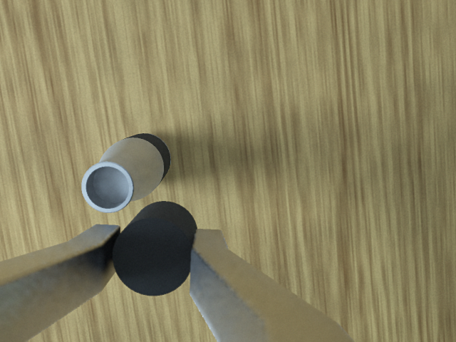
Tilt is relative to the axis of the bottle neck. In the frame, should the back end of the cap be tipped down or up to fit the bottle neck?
down
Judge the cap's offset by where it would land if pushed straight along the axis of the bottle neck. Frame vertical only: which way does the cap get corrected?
Toward the top
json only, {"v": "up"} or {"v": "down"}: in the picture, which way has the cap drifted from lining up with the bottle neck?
{"v": "down"}
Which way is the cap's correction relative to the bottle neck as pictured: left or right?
Left
